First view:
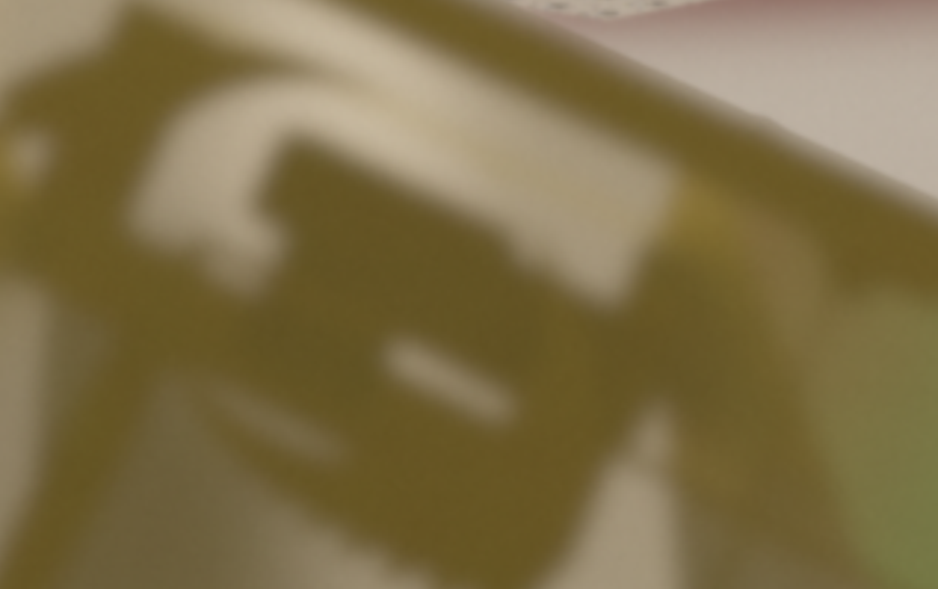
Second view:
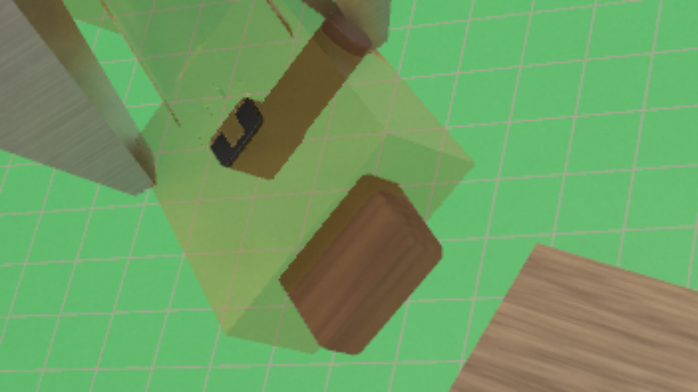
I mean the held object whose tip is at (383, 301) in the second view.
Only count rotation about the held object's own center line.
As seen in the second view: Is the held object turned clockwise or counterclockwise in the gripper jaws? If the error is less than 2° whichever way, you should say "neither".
counterclockwise
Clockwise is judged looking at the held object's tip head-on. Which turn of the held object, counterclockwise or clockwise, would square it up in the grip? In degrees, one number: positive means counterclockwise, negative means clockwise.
-25
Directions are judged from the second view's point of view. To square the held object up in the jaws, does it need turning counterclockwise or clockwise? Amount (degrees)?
clockwise, 25°
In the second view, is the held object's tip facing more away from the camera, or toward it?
toward
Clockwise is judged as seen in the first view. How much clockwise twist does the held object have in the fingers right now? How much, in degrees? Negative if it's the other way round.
+25
